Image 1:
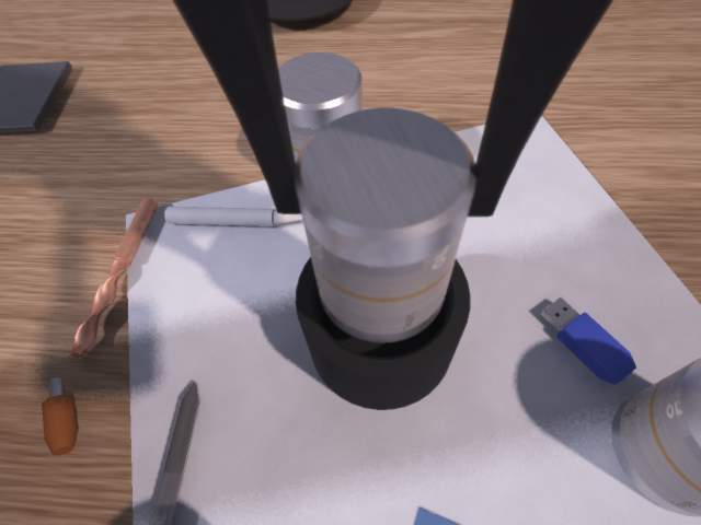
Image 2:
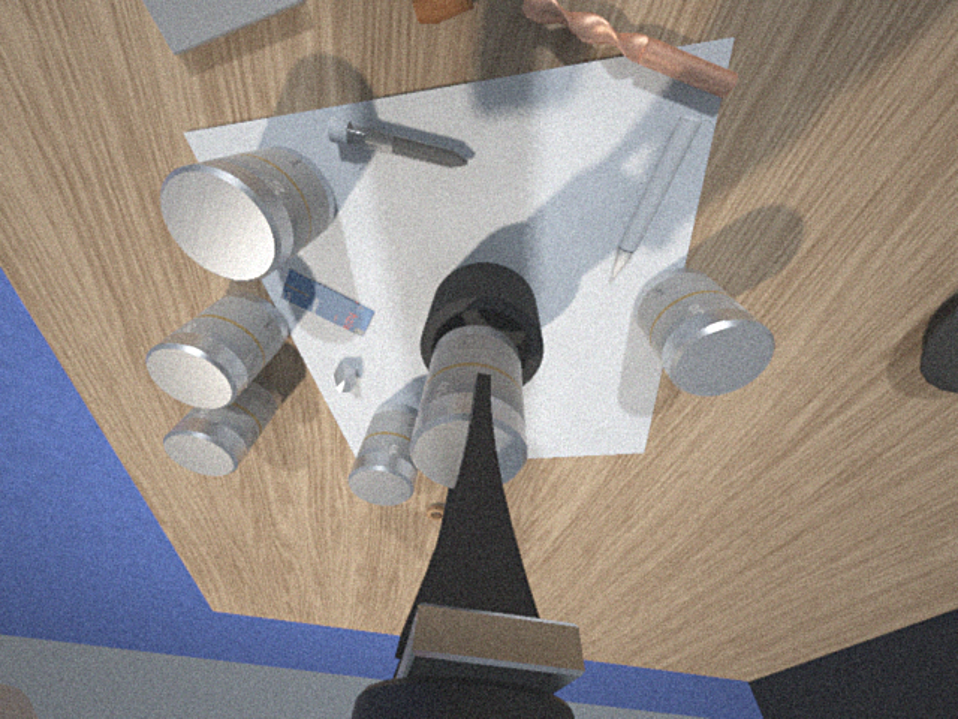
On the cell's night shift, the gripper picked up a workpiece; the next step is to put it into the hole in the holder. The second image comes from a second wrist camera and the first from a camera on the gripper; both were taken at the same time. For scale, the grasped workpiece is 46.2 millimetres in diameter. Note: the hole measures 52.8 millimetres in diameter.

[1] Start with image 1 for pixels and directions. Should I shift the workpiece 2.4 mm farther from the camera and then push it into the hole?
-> Yes. It's already straight, so go ahead.
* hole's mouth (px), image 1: (381, 291)
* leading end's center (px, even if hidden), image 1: (381, 286)
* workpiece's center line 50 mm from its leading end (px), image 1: (383, 197)
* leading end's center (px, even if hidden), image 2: (476, 360)
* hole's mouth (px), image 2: (481, 352)
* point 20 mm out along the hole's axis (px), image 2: (479, 375)
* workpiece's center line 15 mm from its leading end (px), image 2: (474, 379)
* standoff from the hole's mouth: 8.4 mm
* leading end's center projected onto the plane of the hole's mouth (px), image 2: (477, 351)
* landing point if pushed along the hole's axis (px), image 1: (381, 297)

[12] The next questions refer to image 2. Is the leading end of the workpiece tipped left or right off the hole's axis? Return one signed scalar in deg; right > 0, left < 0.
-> 0
